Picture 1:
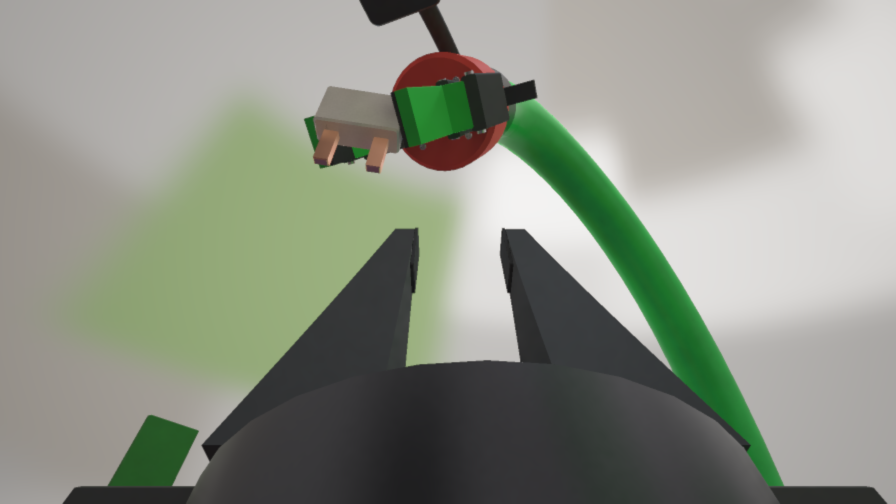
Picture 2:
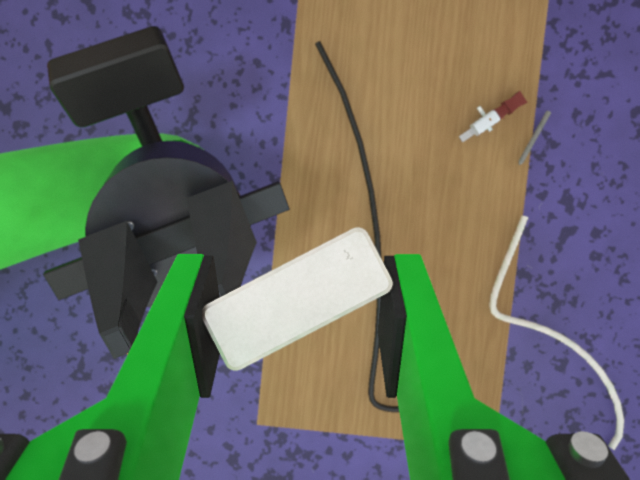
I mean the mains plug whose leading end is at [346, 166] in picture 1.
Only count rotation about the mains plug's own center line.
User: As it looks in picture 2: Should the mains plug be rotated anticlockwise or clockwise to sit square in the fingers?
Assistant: clockwise

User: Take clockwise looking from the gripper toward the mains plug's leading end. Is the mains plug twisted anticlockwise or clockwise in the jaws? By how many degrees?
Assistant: anticlockwise, 27°

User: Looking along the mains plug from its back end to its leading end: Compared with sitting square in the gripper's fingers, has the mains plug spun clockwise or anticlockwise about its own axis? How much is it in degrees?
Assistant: anticlockwise, 27°

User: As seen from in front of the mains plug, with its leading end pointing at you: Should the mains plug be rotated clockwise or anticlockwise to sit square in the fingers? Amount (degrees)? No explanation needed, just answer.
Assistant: anticlockwise, 27°

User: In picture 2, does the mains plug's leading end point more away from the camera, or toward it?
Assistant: away
